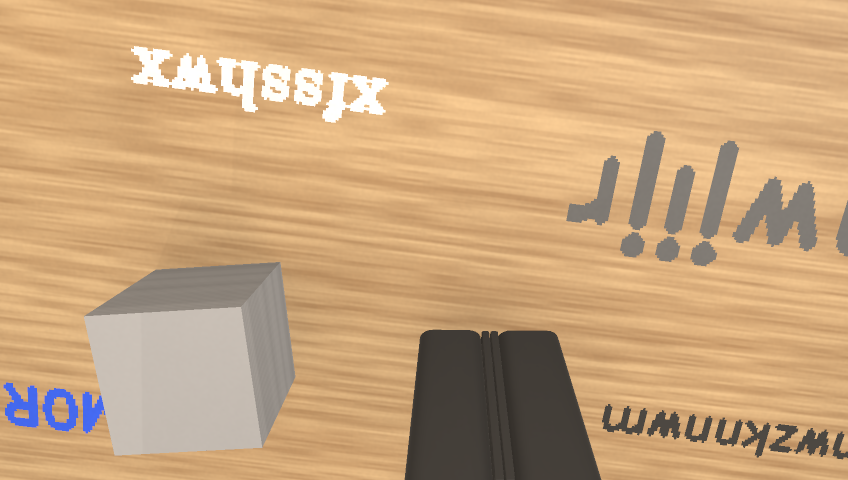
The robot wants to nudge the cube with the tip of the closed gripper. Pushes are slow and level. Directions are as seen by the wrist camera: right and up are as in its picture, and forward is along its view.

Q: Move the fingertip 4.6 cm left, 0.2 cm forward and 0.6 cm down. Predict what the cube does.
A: It slides, and turns clockwise by about 50° (seen from above).
